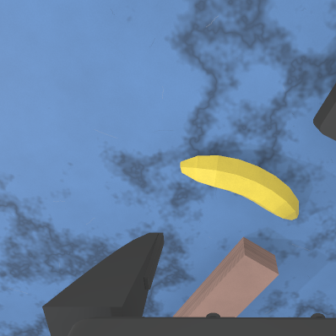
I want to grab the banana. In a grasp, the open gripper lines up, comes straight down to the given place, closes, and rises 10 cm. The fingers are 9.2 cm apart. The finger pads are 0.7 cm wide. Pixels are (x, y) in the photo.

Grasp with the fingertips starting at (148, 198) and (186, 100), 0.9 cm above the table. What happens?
The fingers miss it, and close on air.
